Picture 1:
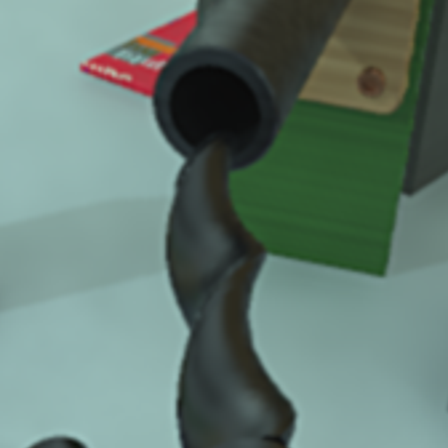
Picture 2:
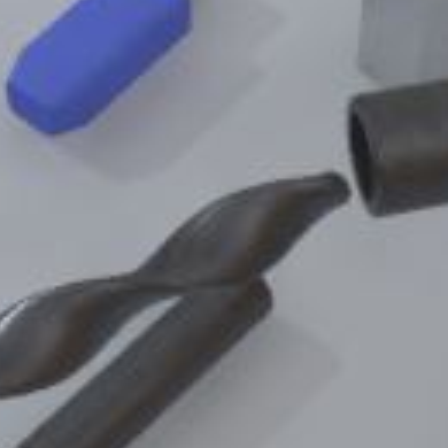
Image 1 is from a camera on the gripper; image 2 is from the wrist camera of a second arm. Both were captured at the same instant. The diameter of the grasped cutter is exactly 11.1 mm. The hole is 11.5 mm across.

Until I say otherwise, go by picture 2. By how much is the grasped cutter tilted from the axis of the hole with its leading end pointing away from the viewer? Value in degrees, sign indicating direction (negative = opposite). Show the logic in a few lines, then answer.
If it were straight, the grasped cutter would be seen about 79° from end-on
It's seen about 69° from end-on
Its rear end leans 79 - 69 = 10° toward the viewer, so its leading end points away from the viewer
Answer: 10

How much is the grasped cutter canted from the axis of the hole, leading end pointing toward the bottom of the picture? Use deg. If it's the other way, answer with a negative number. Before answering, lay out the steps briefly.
Leading end at [333, 188]
30 mm back along its center line: [130, 295]
If it were straight, that would be at [101, 232]
The difference has a component of 66.1 px toward the bottom of the picture
At about 8.09 px/mm, that's 66.1 / 8.09 = 8.2 mm
Its rear end leans asin(8.2 / 30) = 16° that way, so its leading end points toward the top of the picture
Answer: -16

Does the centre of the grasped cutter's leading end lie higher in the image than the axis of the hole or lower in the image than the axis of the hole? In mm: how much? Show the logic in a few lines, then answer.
Leading end at [333, 188], hole at [362, 157]
Gap along the axis ≈ 3.5 mm
Pushed straight in, it lands at [359, 183]
Its miss has a component of 25.6 px toward the bottom of the picture
Scale that way ≈ 7.9 px/mm
Offset = 25.6 / 7.9 = 3.2 mm
Answer: lower, 3.2 mm

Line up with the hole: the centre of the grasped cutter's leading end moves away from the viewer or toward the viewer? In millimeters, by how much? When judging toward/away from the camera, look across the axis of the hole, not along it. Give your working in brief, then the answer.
Picture 2: leading end at [333, 188], hole at [362, 157]
Picture 1: leading end at [205, 166], hole at [214, 111]
Let g be the gap along the axis, d the offset away from picture 2's camera, and s the offset downward in picture 2
s ≈ 3.2 mm
In picture 2 it looks 4.3 mm out along the axis: 0.98 g + 0.21 d = 4.3
In picture 1 it looks 5.8 mm out along the axis: 0.47 g + 0.87 d + 0.12 s = 5.8
Solving: g = 3.5 mm, d = 4.4 mm
Answer: toward, 4.4 mm

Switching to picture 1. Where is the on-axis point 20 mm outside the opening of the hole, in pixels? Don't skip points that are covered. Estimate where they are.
[165, 187]

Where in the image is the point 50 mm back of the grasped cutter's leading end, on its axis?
[239, 432]

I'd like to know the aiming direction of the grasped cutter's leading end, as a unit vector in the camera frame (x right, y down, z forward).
[-0.12, -0.68, 0.73]

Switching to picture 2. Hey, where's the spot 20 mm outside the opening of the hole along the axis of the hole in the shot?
[206, 186]

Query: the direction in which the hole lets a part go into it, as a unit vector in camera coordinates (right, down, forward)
[0.97, -0.18, 0.15]

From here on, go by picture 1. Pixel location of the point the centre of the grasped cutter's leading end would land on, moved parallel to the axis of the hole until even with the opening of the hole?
[213, 153]

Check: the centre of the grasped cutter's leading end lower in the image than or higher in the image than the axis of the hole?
lower
